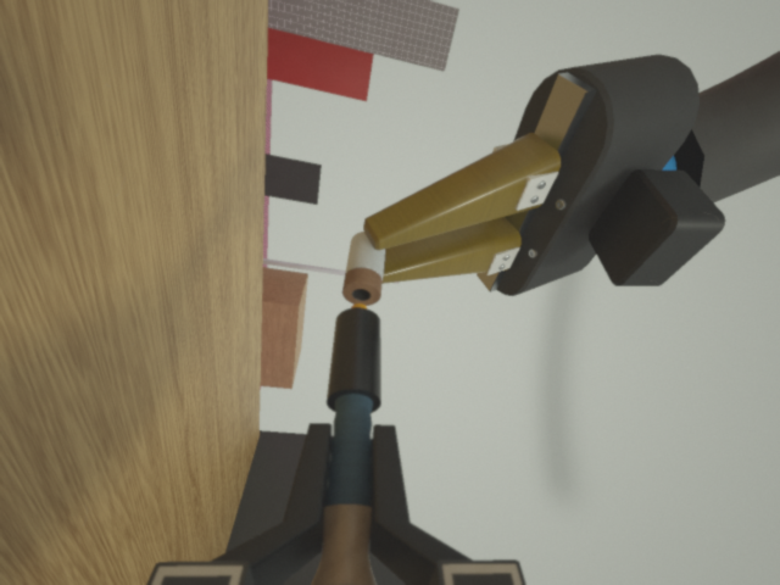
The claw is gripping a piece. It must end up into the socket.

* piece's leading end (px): [359, 309]
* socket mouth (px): [361, 295]
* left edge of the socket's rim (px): [352, 293]
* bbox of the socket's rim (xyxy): [352, 289, 370, 300]
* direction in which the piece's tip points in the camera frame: [-0.02, -0.71, 0.70]
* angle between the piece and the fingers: 12°
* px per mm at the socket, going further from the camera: 1.4
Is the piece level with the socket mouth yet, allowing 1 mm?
no
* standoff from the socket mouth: 9.7 mm
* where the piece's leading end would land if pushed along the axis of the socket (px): [361, 291]
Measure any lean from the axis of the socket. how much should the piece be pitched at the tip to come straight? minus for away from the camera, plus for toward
+8°
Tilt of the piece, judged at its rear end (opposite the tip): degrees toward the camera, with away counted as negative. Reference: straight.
8°
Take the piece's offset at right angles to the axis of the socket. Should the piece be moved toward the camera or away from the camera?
away from the camera
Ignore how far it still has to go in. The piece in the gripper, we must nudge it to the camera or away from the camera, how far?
Away from the camera, 2.7 mm.
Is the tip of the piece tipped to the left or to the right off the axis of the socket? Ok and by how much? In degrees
3° left
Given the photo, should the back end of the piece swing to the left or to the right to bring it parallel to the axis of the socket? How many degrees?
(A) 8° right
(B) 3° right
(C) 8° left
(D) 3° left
D
